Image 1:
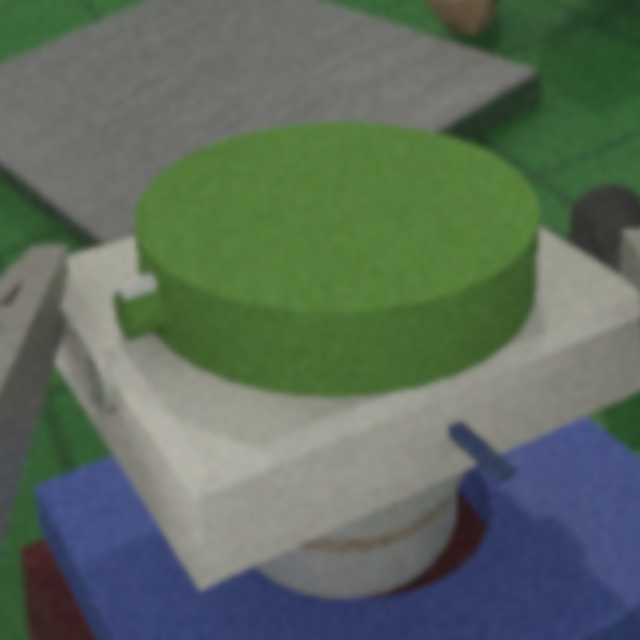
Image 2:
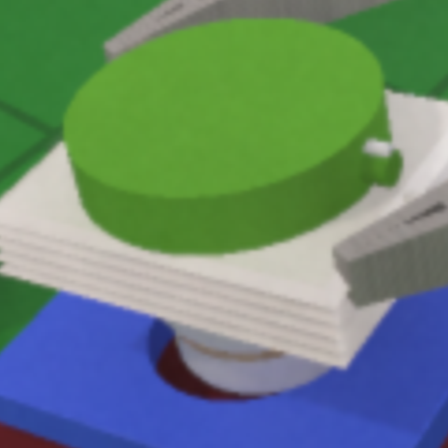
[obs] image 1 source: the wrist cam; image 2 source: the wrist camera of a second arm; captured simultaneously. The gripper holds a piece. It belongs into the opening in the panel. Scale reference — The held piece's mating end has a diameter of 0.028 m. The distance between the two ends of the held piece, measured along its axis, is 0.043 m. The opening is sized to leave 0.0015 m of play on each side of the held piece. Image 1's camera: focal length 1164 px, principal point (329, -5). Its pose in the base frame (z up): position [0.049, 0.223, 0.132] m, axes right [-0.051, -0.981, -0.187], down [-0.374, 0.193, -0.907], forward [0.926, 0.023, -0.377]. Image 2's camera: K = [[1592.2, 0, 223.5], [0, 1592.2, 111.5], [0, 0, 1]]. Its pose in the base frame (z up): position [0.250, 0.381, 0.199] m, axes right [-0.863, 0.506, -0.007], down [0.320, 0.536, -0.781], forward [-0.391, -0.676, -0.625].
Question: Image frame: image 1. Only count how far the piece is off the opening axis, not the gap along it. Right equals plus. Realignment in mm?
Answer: 3 mm
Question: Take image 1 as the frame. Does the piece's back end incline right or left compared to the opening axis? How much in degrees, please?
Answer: Right, 1 degree
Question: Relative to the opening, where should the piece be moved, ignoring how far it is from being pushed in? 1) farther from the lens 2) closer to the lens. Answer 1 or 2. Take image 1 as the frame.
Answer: 1
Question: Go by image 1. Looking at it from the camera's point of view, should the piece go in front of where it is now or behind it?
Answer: behind
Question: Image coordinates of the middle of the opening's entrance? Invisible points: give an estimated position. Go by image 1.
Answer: (367, 501)
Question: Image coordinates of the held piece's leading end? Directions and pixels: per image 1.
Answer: (342, 514)
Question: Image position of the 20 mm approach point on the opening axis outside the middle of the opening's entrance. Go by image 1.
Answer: (364, 364)
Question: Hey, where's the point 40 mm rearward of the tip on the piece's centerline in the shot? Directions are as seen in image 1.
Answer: (337, 225)
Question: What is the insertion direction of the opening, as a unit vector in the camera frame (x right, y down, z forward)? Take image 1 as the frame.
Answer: [0.03, 0.96, 0.29]
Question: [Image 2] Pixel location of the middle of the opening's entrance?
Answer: (245, 331)
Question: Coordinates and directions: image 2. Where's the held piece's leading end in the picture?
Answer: (269, 333)
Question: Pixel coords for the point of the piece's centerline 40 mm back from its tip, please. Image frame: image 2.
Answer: (225, 118)
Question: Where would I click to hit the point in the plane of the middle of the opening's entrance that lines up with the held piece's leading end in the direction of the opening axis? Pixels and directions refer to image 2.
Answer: (269, 335)
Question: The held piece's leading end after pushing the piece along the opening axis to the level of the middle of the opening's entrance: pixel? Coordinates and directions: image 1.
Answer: (342, 516)
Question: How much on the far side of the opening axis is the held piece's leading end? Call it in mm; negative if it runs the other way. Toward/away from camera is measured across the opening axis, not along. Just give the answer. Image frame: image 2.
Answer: -2
